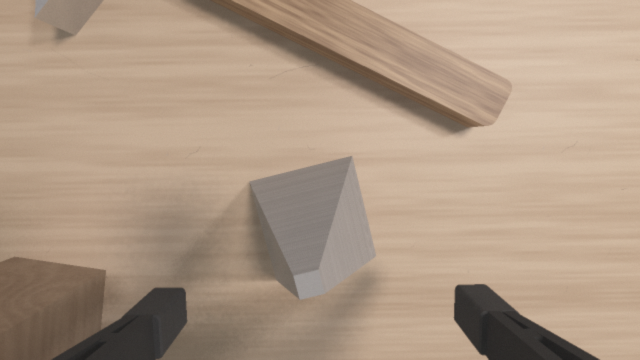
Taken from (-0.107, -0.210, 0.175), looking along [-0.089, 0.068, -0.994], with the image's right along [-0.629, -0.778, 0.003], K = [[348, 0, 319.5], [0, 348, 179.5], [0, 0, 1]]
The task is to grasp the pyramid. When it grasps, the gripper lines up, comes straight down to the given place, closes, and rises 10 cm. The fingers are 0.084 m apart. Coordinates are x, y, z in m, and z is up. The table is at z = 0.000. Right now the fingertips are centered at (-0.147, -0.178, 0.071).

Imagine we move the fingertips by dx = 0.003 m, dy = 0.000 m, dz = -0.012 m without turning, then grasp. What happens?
It's held firmly, and lifts cleanly.

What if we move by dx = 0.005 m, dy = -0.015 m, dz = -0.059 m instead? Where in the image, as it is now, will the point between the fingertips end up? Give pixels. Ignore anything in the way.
(337, 220)
